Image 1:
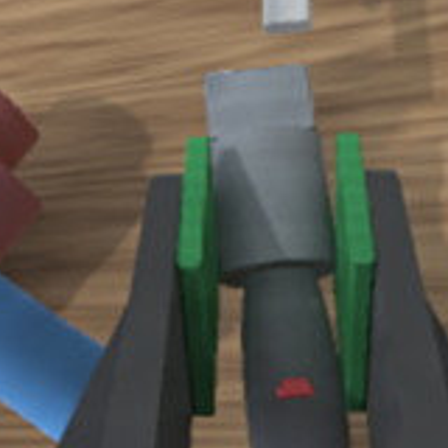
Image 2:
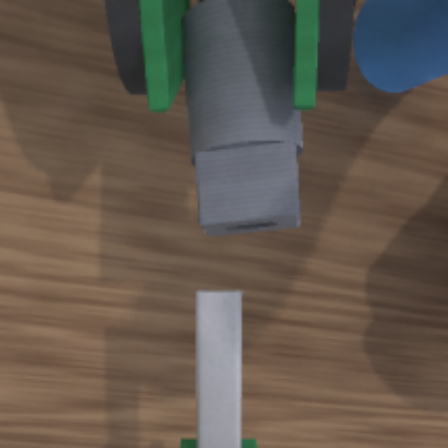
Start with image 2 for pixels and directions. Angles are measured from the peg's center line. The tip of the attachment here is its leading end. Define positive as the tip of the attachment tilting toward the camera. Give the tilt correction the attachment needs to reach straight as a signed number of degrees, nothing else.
-11
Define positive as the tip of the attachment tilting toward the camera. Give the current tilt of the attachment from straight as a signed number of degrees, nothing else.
11
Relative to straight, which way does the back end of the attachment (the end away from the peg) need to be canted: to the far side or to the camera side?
Camera side
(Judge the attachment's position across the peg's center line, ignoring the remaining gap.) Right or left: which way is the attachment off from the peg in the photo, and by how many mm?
Right, 4.1 mm
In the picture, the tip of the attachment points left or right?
right
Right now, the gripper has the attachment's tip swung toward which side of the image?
Right
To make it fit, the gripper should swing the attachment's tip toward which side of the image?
Left
